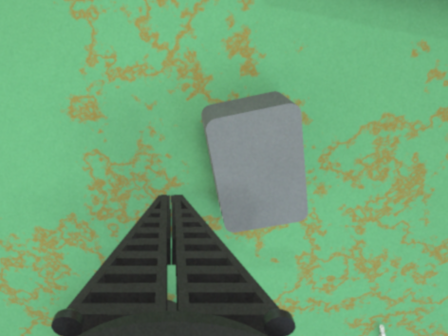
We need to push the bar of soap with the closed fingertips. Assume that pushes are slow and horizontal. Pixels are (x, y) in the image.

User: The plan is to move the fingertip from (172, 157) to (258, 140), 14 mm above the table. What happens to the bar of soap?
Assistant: It slides, and turns clockwise by about 35° (seen from above).
